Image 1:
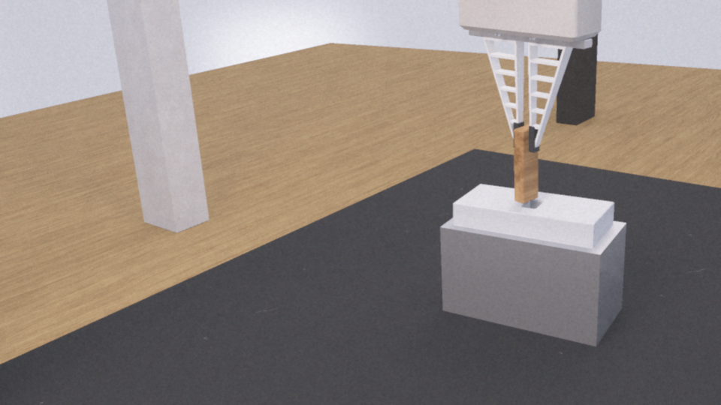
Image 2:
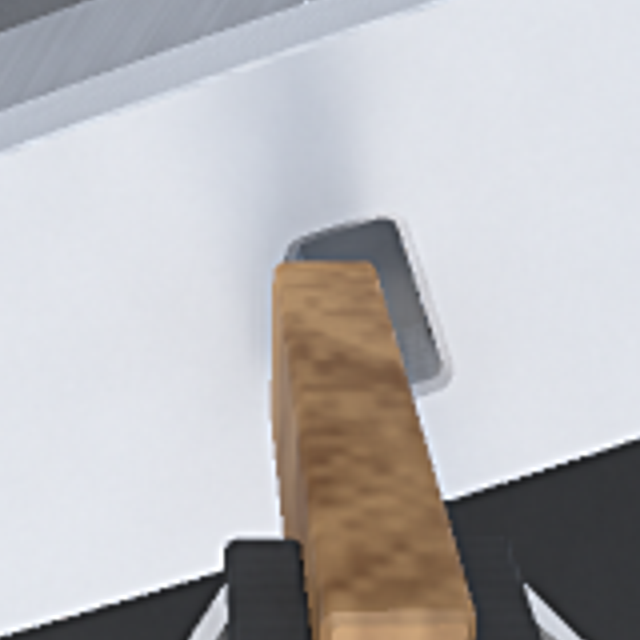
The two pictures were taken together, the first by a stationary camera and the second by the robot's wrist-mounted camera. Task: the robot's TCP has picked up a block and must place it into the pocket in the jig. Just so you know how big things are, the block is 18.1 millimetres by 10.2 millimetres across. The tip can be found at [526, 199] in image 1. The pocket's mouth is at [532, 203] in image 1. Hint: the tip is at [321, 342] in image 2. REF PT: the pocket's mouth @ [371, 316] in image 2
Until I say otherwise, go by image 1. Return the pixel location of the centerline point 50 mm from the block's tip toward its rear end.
[526, 140]

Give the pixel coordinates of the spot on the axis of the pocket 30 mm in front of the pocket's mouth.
[533, 168]

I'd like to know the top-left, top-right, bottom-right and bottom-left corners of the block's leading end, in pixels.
[515, 201], [529, 195], [537, 197], [523, 203]

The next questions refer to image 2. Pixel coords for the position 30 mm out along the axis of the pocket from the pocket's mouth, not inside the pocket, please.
[405, 450]

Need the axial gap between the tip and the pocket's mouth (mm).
2.8 mm

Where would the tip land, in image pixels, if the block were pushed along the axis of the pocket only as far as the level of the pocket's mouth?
[319, 331]

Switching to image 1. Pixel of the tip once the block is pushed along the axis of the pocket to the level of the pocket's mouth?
[526, 202]

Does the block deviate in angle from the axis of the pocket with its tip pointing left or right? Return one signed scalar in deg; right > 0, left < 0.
1

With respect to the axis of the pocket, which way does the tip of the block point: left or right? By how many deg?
Right, 1°

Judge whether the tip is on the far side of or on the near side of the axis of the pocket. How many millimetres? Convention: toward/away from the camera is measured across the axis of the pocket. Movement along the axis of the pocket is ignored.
Far side, 2.2 mm

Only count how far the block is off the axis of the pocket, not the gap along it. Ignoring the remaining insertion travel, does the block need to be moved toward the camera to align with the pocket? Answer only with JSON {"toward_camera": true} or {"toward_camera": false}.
{"toward_camera": true}

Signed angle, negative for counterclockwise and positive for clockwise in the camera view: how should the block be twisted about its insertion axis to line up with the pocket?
-20°

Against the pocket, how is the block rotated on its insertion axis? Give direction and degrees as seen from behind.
Clockwise 20°

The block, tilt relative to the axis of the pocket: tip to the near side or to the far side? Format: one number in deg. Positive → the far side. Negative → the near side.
2

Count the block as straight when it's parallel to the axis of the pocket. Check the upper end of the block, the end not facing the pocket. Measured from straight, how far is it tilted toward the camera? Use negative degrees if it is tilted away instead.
2°

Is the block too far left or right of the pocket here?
left

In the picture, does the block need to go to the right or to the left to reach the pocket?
It needs to go to the right.
